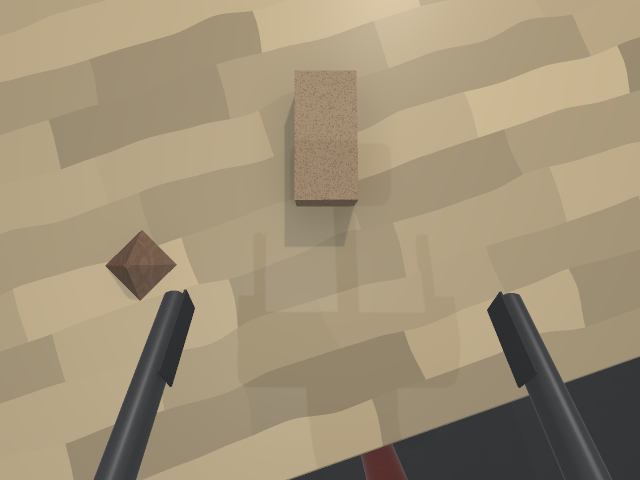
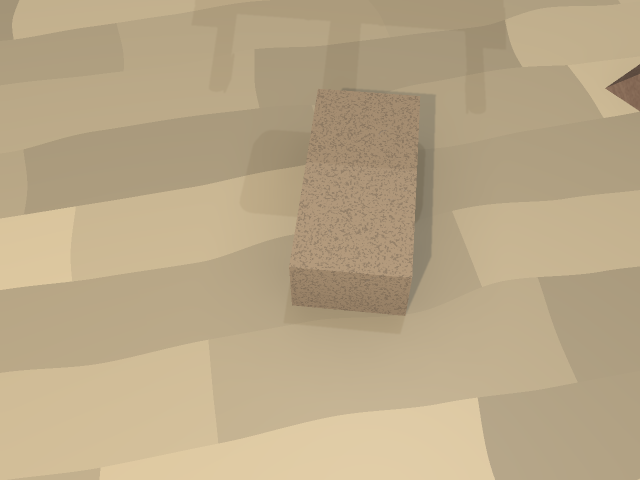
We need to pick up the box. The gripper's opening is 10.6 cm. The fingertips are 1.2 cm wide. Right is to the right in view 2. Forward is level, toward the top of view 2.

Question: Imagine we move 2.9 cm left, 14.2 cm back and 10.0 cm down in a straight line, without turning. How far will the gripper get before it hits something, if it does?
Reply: All the way
